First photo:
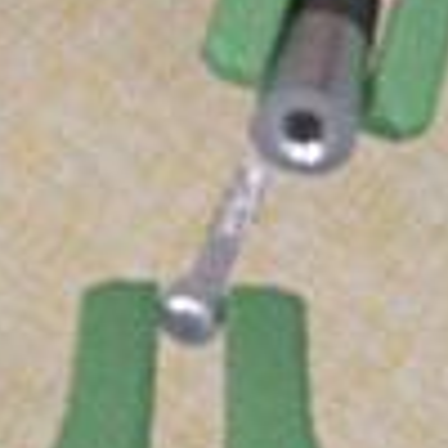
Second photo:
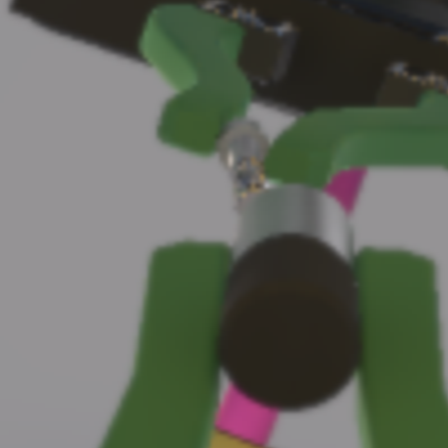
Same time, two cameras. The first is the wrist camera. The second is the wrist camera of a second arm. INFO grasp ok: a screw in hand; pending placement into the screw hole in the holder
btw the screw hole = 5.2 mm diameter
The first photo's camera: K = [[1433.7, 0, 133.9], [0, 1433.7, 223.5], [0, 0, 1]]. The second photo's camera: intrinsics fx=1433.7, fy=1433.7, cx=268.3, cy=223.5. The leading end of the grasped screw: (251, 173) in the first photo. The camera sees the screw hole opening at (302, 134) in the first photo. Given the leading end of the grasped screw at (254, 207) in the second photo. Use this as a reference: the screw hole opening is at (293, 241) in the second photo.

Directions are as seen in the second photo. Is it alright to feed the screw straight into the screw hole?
Not yet. Tilt the screw's back end 6 deg right, pivoting on its leading end. Shift the screw 4.3 mm right. Then push it straight in.
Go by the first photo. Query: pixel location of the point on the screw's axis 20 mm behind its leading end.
(195, 303)
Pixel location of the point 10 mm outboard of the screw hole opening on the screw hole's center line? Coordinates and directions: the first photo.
(289, 193)
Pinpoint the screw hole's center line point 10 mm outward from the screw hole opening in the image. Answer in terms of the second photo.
(294, 209)
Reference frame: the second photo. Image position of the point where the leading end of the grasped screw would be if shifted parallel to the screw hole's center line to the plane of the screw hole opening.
(251, 234)
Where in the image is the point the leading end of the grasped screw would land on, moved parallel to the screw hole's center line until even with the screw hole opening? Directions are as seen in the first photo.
(264, 124)
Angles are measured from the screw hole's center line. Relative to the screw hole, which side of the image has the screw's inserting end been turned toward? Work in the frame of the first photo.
Right
